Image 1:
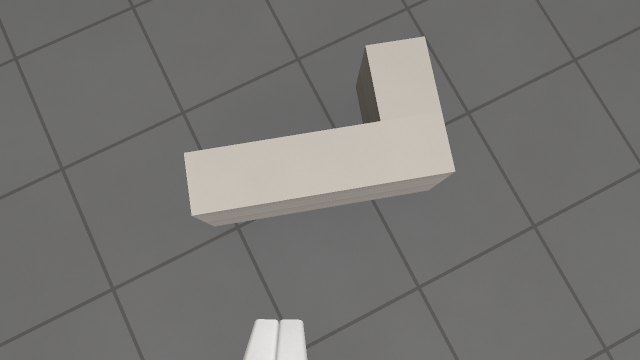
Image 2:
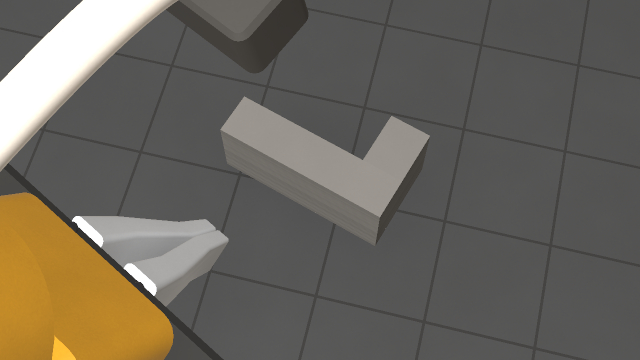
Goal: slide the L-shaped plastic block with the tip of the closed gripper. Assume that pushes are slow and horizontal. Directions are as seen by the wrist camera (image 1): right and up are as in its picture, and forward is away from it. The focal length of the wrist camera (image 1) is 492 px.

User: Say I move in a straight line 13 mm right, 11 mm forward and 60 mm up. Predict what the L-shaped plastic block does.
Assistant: It slides, and turns clockwise by about 15° (seen from above).
